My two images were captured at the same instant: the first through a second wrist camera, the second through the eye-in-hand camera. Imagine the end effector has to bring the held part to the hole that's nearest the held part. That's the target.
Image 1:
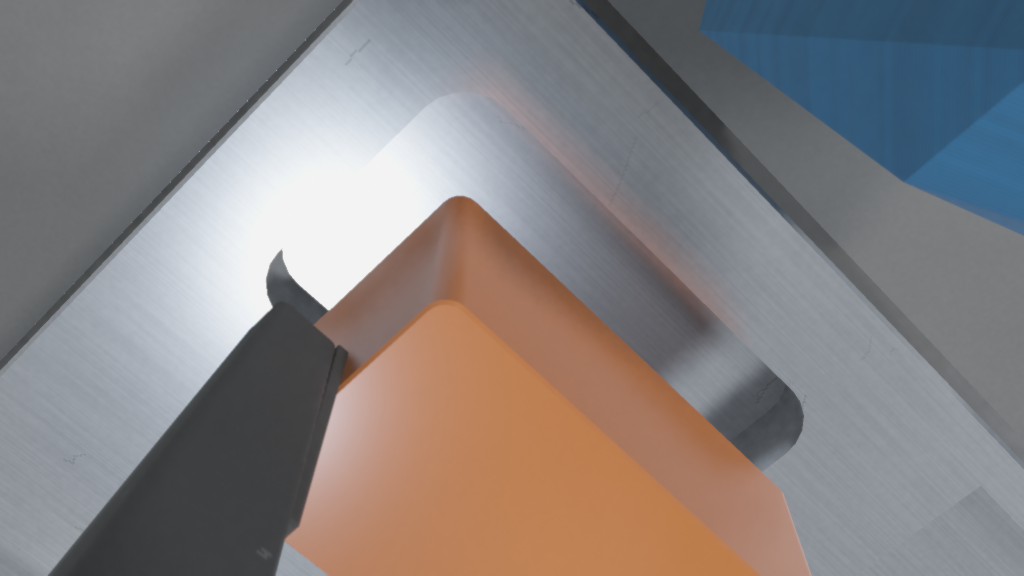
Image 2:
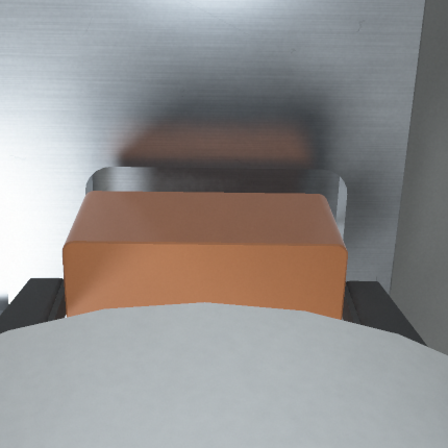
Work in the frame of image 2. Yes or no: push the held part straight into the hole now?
Yes. It's lined up and straight, so push it straight in.

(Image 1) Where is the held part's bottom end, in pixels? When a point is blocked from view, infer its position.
(540, 431)

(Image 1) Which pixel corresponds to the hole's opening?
(540, 356)

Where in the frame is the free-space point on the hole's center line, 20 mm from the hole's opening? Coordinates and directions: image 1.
(543, 451)

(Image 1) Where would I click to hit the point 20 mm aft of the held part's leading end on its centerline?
(543, 546)

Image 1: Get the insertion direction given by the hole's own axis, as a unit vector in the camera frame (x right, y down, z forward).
[0.01, -0.41, 0.91]

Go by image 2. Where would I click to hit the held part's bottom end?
(205, 250)

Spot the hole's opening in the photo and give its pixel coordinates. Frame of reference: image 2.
(215, 240)

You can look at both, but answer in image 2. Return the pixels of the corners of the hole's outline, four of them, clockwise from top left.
(83, 166), (349, 169), (336, 308), (91, 305)

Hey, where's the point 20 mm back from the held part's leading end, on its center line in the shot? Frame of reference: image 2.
(204, 298)

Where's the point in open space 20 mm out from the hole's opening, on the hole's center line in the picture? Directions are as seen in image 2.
(216, 282)

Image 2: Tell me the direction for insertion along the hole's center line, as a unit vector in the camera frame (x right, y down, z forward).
[-0.01, -0.38, 0.92]

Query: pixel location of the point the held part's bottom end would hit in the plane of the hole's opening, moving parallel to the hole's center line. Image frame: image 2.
(205, 230)

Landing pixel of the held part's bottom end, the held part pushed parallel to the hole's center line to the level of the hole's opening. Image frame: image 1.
(539, 383)
